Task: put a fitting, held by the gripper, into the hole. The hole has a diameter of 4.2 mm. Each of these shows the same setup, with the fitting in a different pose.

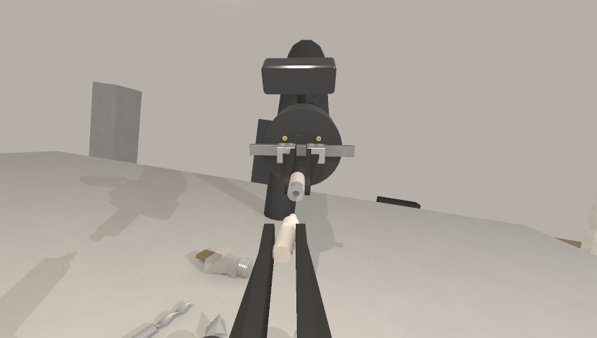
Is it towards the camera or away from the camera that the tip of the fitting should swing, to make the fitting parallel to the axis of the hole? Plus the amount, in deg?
Towards, 4°

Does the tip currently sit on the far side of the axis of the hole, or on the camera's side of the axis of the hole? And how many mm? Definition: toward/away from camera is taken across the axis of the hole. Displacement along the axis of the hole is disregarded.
Camera's side, 1.5 mm

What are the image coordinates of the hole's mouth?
(295, 193)

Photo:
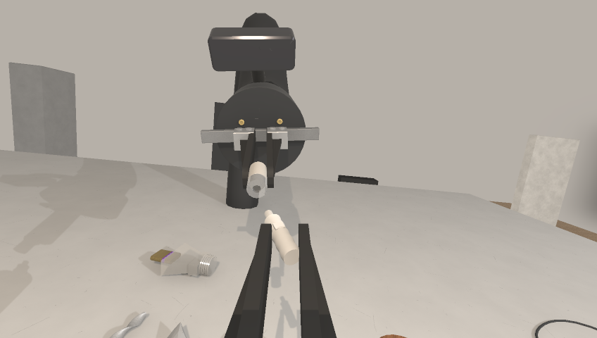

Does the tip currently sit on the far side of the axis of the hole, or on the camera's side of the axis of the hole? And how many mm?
Far side, 7.6 mm

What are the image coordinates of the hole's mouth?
(256, 189)

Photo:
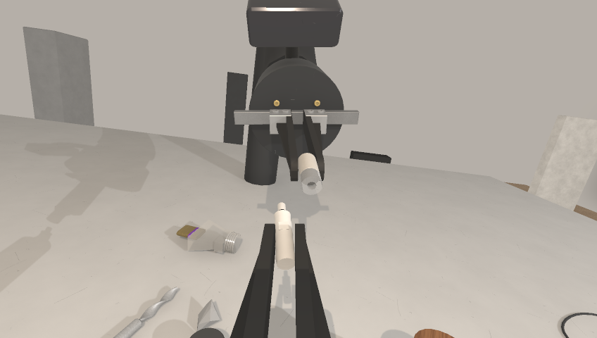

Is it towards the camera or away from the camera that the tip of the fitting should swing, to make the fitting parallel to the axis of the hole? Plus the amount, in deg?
Away, 7°

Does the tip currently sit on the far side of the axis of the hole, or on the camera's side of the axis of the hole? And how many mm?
Far side, 8.6 mm

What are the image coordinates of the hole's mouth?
(311, 185)
